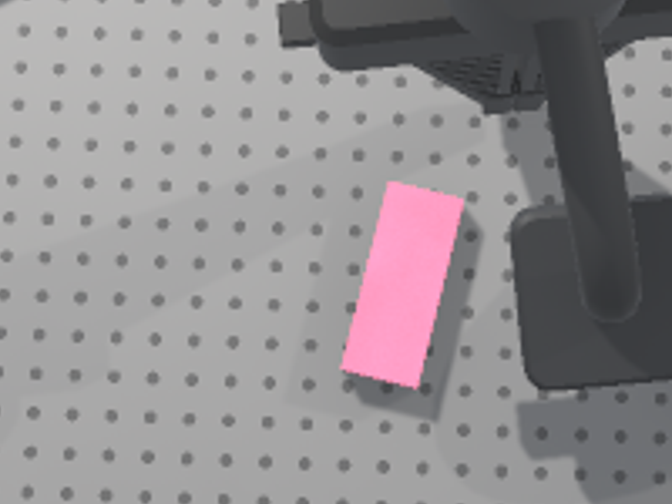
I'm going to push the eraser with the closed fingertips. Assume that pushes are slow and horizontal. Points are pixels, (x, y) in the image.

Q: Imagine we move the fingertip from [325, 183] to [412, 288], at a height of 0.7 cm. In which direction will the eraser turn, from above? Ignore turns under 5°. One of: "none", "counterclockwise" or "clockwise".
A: clockwise
